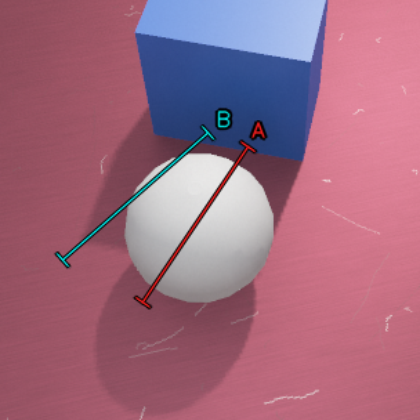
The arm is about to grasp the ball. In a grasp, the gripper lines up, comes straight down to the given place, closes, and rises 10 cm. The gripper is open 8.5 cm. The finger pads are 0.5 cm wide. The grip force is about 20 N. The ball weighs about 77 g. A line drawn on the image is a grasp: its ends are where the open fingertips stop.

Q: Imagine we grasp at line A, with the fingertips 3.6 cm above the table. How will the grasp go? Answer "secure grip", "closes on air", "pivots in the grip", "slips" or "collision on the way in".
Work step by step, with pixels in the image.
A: Open fingertips: (142, 302) and (248, 146)
Way in: clear.
The fingers overlap it by 2.7 cm from their tips.
Width at the pads: 6.1 cm
Once gripped, the pads press on it about 10° from head-on.
Weight: about 77 g
Center of mass: (200, 227), 0.1 cm horizontally from the middle of where it's gripped
The pads can hold that.
Answer: secure grip
